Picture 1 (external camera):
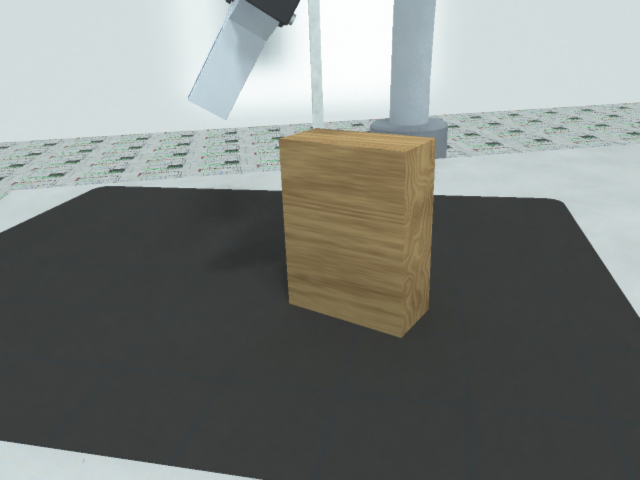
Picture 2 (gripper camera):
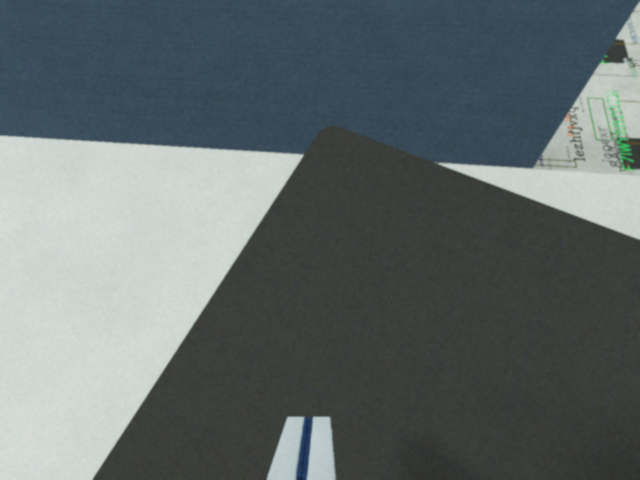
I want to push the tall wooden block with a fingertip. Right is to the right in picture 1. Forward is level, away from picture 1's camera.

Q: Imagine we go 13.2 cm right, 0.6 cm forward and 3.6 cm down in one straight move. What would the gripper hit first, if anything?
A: The tall wooden block
